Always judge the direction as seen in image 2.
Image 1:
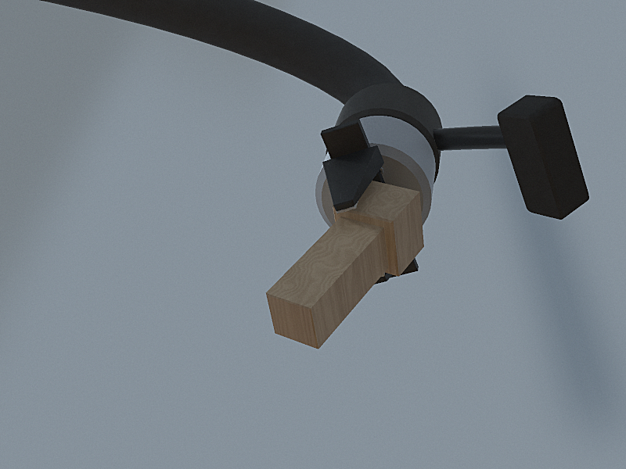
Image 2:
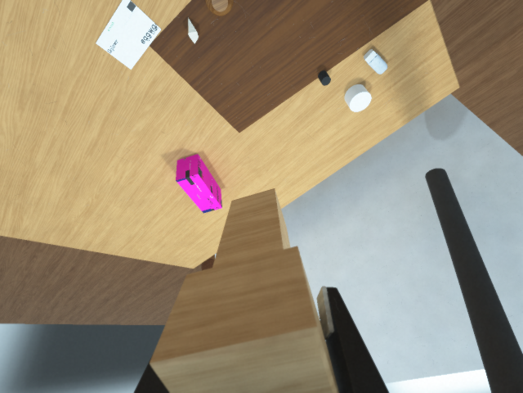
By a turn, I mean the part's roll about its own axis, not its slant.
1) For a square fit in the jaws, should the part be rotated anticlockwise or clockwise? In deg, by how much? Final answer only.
clockwise, 17.2°

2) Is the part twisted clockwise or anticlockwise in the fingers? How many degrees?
anticlockwise, 17.2°
